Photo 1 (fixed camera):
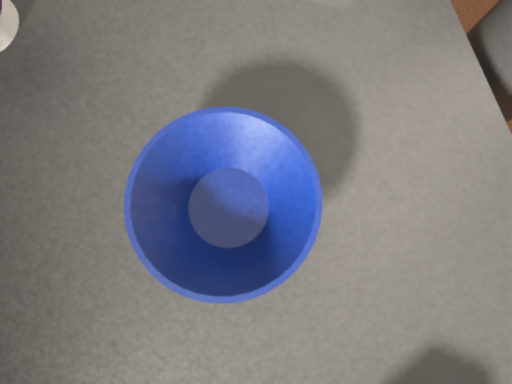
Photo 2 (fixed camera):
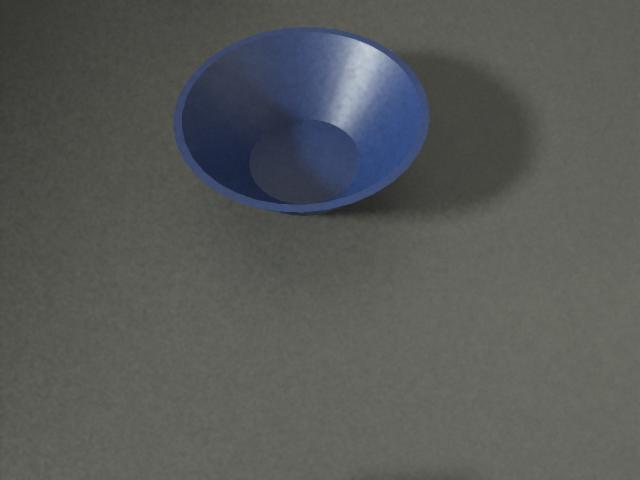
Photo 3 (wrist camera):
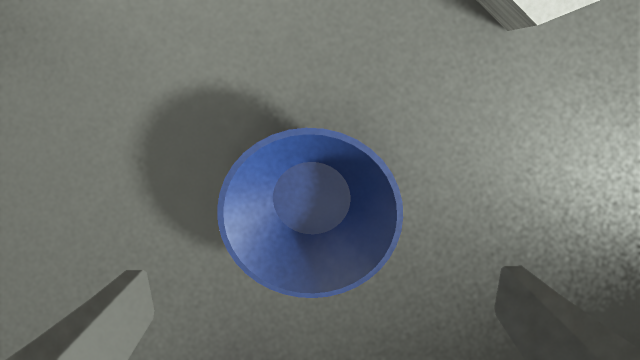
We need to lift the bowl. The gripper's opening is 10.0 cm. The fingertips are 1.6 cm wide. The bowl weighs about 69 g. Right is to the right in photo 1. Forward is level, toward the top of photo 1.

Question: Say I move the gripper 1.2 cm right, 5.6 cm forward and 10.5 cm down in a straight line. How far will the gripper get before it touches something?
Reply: All the way
